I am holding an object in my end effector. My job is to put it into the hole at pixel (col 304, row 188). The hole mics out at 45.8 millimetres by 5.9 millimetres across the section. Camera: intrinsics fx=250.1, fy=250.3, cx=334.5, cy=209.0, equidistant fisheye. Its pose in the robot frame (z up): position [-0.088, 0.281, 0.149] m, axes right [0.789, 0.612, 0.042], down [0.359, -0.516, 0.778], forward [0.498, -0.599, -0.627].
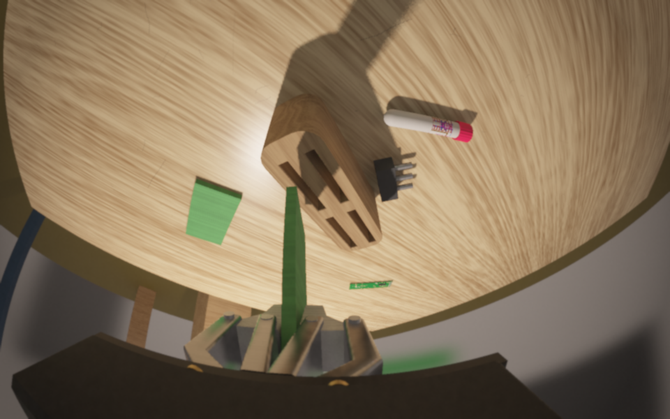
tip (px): (296, 214)
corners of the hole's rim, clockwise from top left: (278, 165), (287, 161), (326, 208), (318, 211)
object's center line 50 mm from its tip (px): (296, 296)
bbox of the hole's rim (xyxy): [278, 161, 326, 211]
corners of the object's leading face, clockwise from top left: (286, 186), (296, 185), (305, 235), (297, 236)
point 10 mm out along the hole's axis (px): (303, 201)
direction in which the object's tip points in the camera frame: [-0.08, -0.76, 0.64]
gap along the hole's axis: 15.3 mm
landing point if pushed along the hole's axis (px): (298, 194)

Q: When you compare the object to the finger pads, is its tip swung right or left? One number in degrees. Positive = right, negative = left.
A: -4

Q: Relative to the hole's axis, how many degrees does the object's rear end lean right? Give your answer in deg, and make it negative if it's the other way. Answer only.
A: 2

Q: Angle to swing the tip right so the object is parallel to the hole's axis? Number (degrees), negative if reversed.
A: 2

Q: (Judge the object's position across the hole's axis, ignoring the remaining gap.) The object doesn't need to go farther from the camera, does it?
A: No, it doesn't.

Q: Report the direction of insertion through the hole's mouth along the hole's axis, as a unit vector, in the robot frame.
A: [0.00, 0.00, -1.00]

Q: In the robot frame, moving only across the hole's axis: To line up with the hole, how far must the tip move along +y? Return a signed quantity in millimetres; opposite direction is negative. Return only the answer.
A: 6.5

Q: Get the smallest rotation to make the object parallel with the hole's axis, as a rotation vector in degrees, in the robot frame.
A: [2, -1, 0]

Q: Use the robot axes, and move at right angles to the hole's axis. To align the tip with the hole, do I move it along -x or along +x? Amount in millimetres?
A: +x, 0.4 mm

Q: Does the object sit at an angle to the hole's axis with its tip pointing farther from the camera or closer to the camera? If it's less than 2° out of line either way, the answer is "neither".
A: neither

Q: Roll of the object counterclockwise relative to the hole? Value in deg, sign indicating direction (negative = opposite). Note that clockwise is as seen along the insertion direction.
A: -25

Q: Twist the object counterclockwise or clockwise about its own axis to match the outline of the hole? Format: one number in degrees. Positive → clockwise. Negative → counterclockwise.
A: -25

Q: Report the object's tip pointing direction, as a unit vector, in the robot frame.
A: [-0.02, -0.04, -1.00]
